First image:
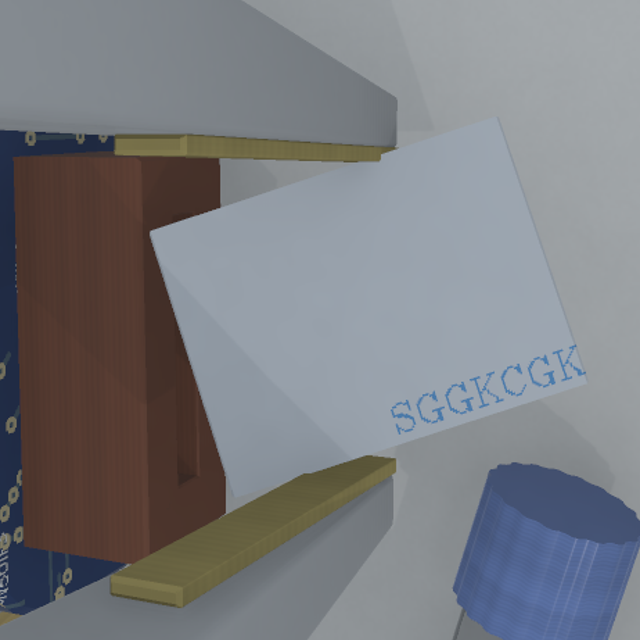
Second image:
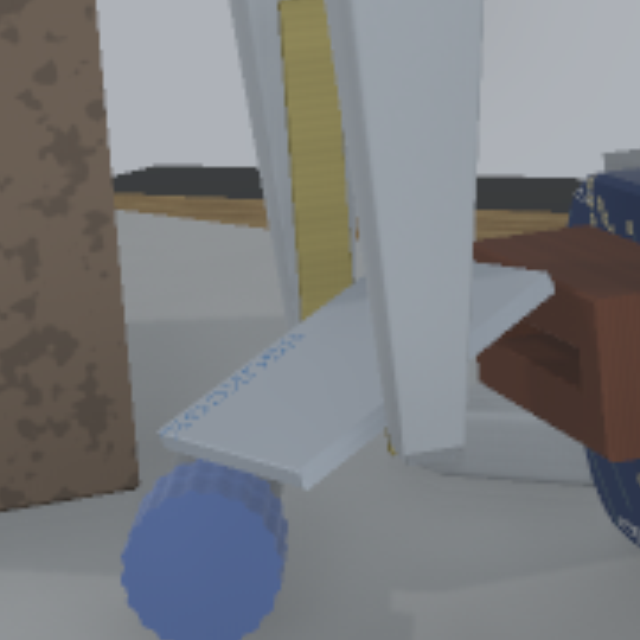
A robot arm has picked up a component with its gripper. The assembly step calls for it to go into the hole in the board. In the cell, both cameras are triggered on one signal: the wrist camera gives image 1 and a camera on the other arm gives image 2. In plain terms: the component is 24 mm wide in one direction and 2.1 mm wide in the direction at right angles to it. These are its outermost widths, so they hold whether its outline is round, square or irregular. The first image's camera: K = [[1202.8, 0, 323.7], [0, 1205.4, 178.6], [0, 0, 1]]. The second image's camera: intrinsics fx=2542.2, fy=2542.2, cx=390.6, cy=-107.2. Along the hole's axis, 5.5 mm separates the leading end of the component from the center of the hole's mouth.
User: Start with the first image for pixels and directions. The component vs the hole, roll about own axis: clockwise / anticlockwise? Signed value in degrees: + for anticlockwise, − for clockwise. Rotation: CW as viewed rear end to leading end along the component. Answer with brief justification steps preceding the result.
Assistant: Across its leading end, its midline runs from [150, 231] to [234, 496]
Matched to the hole, that would run from [149, 232] to [235, 494]
So it's rolled about 3° clockwise
Answer: -3
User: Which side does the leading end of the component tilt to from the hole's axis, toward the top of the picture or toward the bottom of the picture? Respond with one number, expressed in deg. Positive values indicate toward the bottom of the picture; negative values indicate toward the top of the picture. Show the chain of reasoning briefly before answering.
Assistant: Leading end at [192, 363]
30 mm back along its center line: [520, 255]
If it were straight, that would be at [530, 391]
The difference has a component of 141.0 px toward the top of the picture
At about 12.31 px/mm, that's 141.0 / 12.31 = 11.5 mm
Its rear end leans asin(11.5 / 30) = 23° that way, so its leading end points toward the bottom of the picture
Answer: 23
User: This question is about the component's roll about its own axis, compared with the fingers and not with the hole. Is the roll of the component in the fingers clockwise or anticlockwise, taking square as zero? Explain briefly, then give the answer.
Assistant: Across its leading end, its midline runs from [150, 231] to [234, 496]
Square in the fingers, that would run from [148, 232] to [235, 494]
So it's rolled about 4° clockwise
Answer: clockwise
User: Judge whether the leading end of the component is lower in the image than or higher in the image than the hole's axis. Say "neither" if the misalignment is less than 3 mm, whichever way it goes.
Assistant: neither
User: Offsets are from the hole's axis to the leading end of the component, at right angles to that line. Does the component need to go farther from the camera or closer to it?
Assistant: Farther from the camera, by 8.3 mm.
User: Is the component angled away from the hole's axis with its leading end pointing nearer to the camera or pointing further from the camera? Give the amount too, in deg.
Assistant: nearer, 19°
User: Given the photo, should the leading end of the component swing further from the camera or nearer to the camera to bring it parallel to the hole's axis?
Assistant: further
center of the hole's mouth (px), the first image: [186, 348]
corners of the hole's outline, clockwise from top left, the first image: [173, 216], [193, 212], [198, 475], [178, 486]
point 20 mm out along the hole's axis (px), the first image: [381, 364]
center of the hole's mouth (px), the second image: [532, 345]
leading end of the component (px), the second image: [474, 269]
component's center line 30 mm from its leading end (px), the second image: [245, 447]
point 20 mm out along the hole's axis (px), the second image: [337, 375]
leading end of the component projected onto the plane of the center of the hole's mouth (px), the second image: [527, 261]
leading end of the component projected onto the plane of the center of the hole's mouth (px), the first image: [138, 358]
